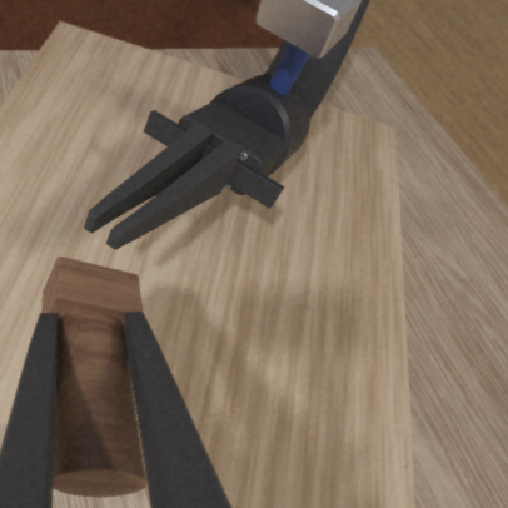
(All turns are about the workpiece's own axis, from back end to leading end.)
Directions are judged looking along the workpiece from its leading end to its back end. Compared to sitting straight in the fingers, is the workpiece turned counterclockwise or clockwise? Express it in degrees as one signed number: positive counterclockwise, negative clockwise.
19
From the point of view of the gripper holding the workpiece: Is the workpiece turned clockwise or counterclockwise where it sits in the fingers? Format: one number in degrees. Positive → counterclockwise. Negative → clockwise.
-19
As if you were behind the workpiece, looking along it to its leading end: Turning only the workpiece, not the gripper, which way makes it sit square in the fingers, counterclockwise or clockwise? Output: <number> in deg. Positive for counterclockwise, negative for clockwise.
19
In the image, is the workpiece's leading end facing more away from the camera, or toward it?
away
